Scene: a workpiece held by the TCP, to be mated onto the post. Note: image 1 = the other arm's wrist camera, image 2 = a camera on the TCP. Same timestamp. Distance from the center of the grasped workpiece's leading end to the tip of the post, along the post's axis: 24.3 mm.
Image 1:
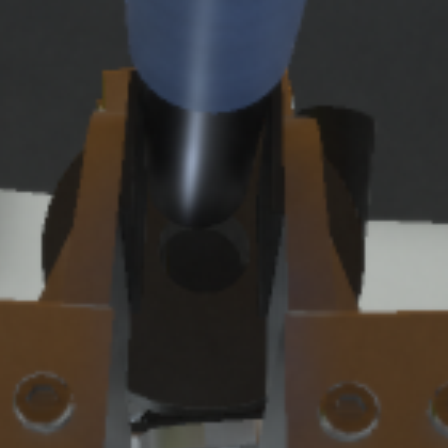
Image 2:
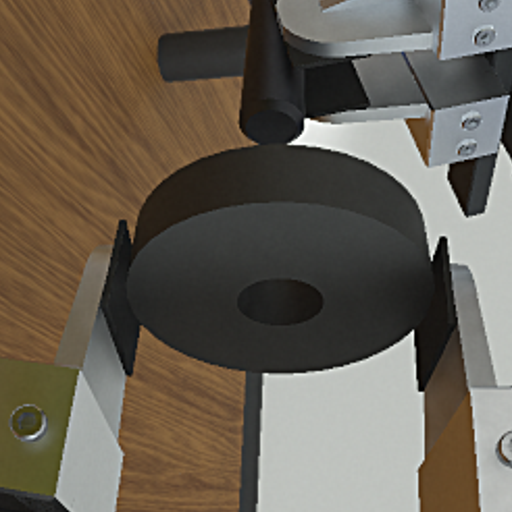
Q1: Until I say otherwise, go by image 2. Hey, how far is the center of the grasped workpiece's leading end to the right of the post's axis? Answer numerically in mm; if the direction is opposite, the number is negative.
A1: 2.3

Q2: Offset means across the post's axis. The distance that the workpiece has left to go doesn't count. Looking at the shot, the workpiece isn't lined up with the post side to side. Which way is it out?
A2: Right

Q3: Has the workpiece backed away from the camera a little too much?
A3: Yes

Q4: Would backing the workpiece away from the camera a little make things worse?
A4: Yes

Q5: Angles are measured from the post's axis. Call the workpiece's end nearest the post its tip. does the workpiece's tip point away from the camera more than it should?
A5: yes

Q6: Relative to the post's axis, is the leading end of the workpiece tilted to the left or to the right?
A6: left
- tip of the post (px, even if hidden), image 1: (196, 182)
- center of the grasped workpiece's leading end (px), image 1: (204, 249)
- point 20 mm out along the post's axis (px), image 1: (192, 226)
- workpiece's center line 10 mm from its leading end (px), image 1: (199, 267)
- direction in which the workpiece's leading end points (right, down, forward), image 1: [0.10, -0.52, -0.85]
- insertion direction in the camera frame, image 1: [0.06, -0.50, -0.86]
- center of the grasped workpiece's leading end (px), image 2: (280, 246)
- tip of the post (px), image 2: (271, 128)
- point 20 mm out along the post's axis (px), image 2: (266, 218)
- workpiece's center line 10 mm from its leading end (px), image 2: (280, 300)
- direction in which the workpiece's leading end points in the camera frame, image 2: [0.00, -0.66, 0.75]
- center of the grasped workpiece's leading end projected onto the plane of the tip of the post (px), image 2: (284, 135)
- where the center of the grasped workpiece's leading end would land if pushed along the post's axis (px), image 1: (211, 200)
